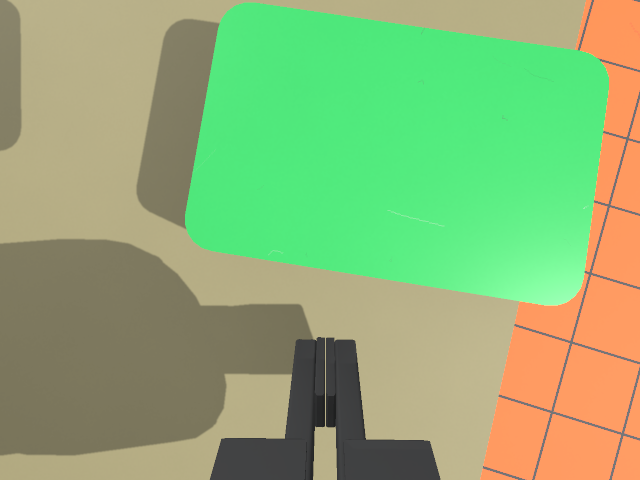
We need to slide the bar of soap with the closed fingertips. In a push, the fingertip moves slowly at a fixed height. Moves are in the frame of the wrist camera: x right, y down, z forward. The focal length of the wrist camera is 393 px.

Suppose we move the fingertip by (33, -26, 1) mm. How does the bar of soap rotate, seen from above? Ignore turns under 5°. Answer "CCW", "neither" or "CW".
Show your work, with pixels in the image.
The push goes from (325, 352) to (451, 251).
In the image, it goes mostly right.
The center of mass is at (387, 164).
The push's line passes below the center of mass.
Pushing right, below the center of mass, turns it counterclockwise.
Answer: CCW

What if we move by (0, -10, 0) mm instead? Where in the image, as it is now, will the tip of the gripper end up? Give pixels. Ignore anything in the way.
(325, 311)

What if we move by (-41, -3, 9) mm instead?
(181, 331)

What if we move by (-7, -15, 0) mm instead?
(297, 294)
